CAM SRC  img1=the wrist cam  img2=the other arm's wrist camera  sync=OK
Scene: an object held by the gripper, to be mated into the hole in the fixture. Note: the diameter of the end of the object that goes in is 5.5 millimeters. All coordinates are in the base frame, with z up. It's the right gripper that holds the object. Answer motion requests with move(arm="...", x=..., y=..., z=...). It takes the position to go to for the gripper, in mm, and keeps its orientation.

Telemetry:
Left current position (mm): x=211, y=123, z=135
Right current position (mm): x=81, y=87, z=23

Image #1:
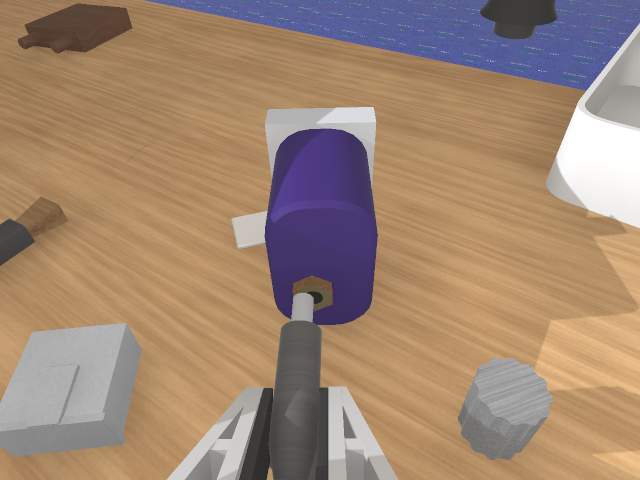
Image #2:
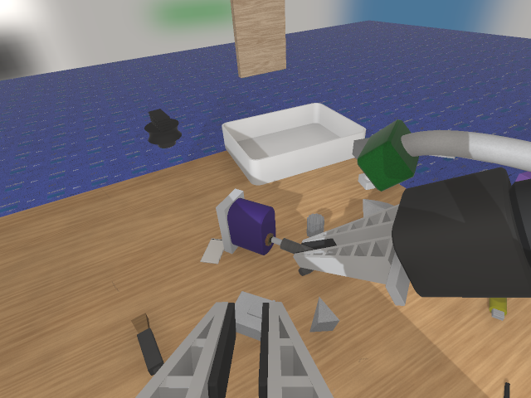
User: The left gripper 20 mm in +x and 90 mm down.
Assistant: move(arm="left", x=231, y=123, z=45)
